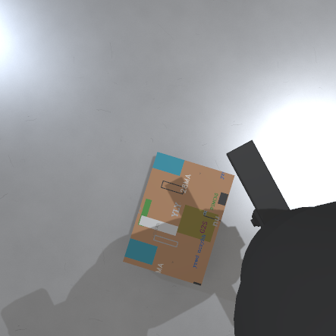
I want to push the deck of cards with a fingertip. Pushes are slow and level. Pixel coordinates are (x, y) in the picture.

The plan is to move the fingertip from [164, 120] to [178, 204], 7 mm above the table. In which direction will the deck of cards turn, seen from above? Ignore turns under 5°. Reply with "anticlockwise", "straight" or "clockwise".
straight
